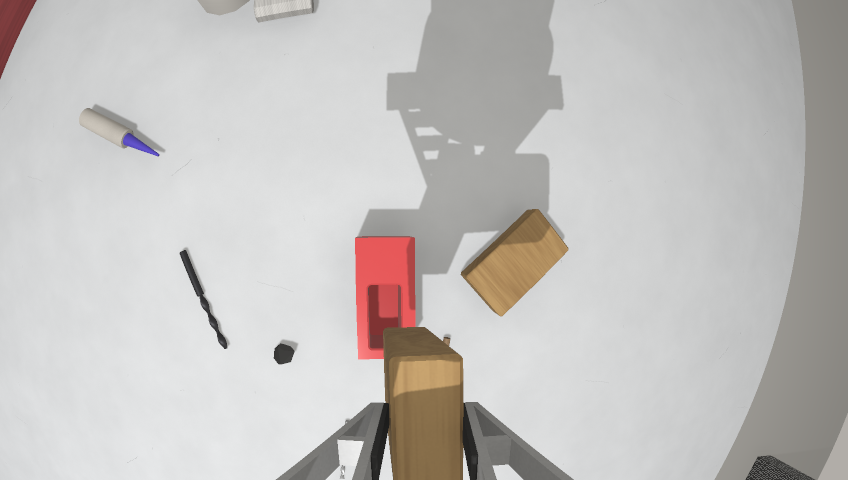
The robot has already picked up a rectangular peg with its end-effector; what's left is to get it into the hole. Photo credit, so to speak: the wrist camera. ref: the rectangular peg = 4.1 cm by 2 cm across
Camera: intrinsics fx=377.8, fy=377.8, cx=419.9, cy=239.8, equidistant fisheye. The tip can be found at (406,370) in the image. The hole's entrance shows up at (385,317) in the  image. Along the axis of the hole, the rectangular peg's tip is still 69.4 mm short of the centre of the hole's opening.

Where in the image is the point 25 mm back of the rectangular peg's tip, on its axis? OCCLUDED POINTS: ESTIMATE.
(411,384)
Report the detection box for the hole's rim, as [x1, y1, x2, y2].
[368, 284, 401, 349]
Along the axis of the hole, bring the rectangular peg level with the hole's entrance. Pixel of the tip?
(396,330)
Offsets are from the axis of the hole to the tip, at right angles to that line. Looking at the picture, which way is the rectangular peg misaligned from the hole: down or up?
Down
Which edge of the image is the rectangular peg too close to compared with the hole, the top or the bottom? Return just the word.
bottom
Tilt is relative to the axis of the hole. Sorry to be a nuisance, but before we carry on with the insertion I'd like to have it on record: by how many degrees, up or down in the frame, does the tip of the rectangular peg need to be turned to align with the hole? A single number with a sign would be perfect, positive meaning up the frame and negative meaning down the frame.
+9°
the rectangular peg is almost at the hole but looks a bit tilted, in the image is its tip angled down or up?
its tip is angled down.
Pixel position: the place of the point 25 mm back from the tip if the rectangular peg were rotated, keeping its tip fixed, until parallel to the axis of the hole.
(411,393)
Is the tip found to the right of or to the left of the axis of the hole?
right
